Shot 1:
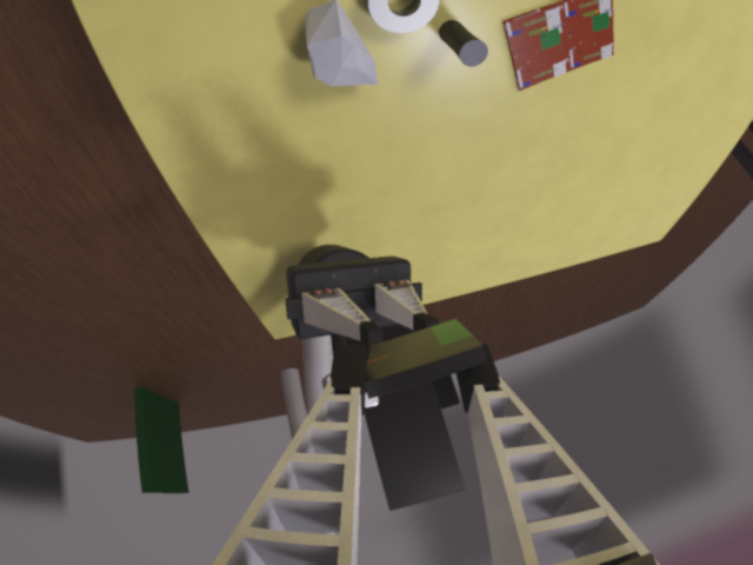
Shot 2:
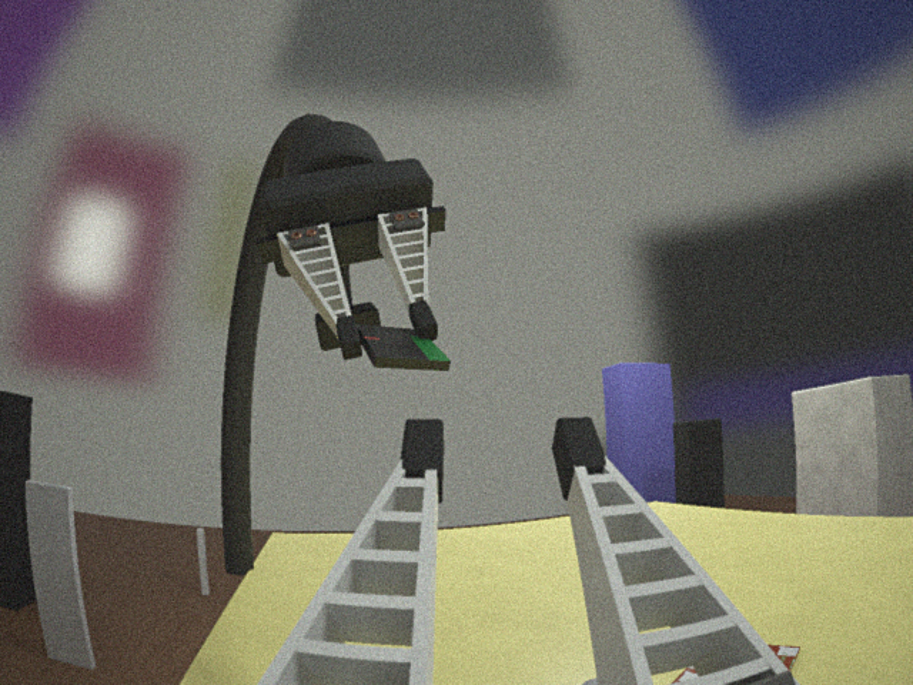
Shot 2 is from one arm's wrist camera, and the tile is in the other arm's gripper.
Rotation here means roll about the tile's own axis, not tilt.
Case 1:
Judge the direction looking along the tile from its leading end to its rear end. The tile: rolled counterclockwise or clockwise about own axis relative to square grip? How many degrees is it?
18° clockwise
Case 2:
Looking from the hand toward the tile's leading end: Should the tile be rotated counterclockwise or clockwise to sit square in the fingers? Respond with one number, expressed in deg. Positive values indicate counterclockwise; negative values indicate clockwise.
-18
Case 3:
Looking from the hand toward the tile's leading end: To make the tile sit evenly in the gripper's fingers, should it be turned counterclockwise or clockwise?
clockwise
